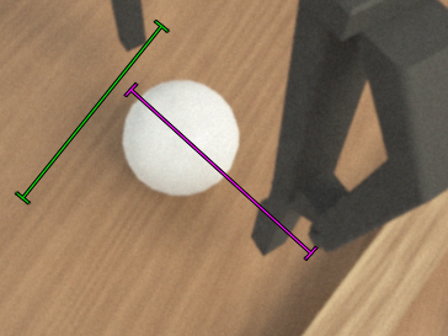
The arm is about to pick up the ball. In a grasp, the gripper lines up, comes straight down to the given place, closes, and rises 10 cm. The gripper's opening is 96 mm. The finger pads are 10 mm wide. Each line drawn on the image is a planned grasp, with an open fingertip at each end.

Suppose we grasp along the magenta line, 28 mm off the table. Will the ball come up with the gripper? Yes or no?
Yes
